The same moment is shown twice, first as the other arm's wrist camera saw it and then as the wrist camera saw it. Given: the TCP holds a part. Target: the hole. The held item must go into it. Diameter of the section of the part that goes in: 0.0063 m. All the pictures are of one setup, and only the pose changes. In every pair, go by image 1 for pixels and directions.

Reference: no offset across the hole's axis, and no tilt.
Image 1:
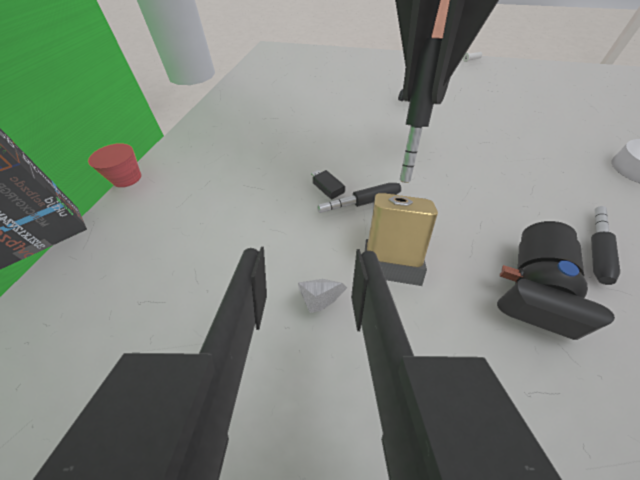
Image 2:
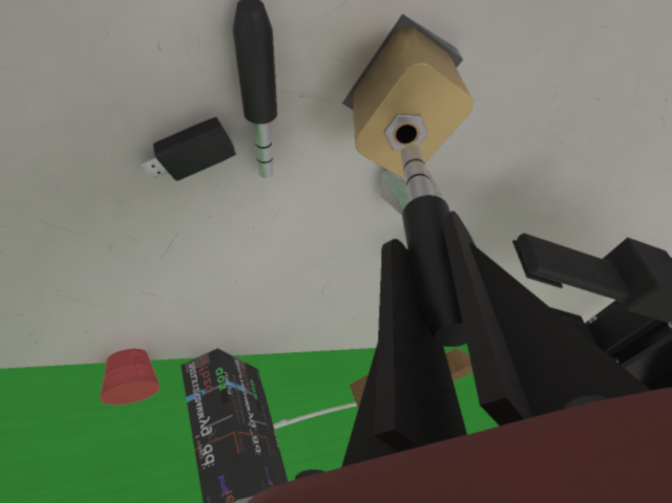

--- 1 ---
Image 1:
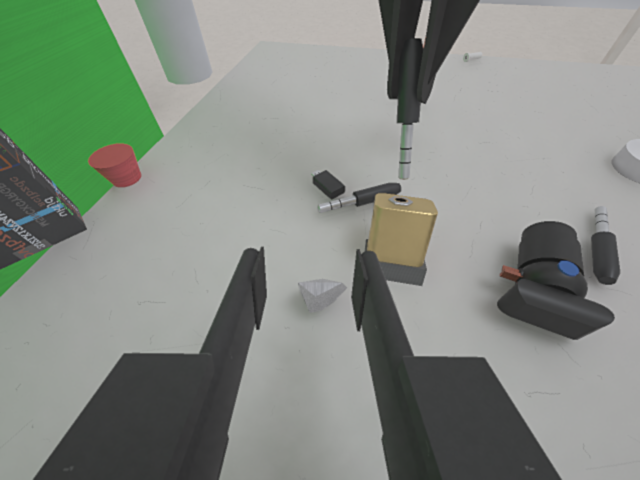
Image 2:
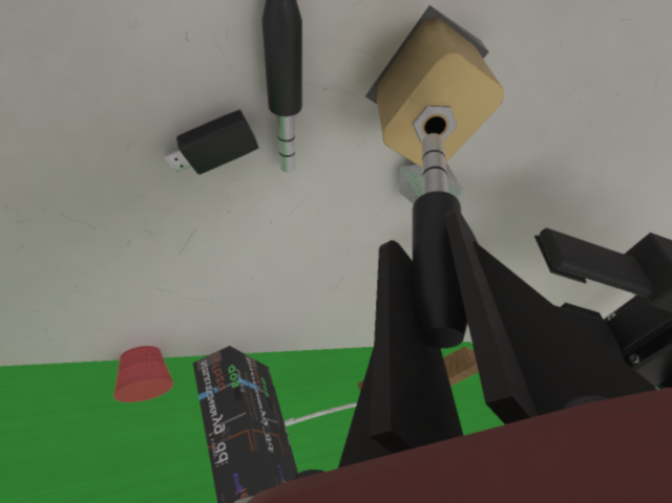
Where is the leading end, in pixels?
(403, 178)
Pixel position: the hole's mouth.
(400, 199)
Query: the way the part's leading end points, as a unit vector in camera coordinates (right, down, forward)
[0.05, 0.91, 0.41]

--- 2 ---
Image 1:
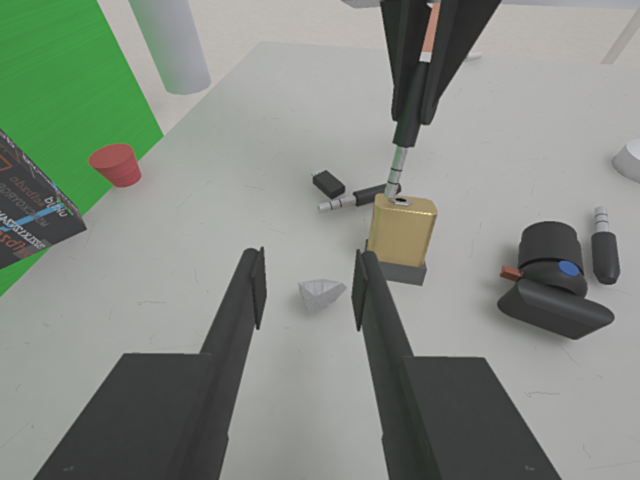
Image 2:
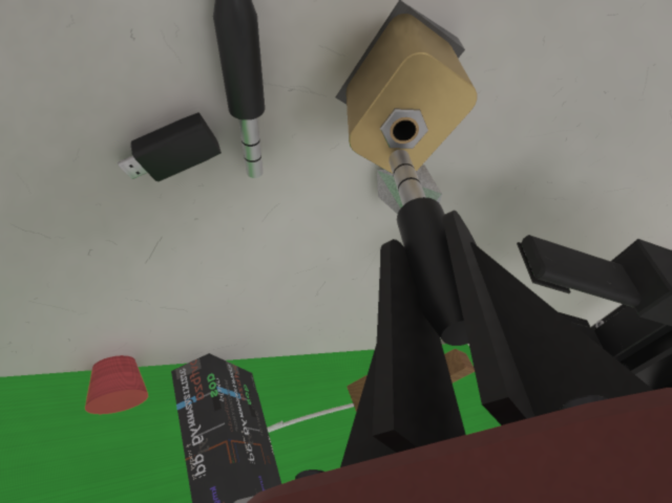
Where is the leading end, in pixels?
(388, 197)
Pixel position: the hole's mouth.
(400, 199)
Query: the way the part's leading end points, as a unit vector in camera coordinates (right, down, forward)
[-0.13, 0.85, 0.52]
